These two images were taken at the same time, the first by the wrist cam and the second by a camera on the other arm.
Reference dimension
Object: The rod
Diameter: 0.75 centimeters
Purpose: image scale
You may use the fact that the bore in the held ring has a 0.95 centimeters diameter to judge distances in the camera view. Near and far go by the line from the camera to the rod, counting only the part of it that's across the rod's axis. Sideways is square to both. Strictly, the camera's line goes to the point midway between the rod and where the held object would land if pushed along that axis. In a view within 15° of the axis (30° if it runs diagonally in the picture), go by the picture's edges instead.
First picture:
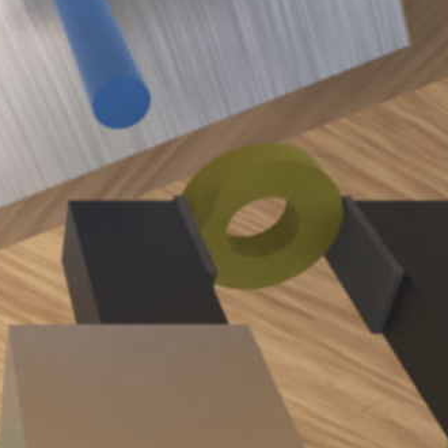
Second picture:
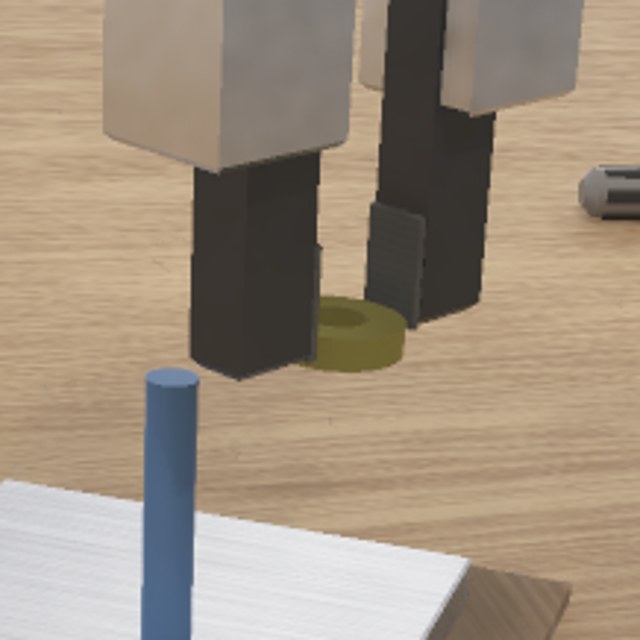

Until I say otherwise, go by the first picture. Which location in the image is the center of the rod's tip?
(121, 103)
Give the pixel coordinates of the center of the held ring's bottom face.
(250, 207)
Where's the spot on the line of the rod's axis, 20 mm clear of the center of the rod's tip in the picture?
(155, 186)
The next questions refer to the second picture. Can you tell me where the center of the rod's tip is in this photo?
(172, 377)
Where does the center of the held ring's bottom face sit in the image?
(332, 349)
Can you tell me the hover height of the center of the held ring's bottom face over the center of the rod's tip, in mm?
3.9 mm
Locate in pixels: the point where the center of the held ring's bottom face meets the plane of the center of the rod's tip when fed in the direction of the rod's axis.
(330, 375)
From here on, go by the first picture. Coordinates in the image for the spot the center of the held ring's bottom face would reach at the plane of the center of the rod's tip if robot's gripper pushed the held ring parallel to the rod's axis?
(242, 191)
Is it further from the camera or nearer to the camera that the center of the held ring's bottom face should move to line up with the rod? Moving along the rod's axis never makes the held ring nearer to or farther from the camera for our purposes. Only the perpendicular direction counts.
nearer
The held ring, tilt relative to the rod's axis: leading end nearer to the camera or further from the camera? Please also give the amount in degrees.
nearer, 1.3 degrees
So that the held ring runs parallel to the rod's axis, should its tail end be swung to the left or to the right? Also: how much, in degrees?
left, 1.8 degrees
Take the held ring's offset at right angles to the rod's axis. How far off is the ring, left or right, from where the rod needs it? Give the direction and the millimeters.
8.9 mm right
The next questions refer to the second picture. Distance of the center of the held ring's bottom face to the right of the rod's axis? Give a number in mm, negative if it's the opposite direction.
22.3
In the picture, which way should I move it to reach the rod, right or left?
left
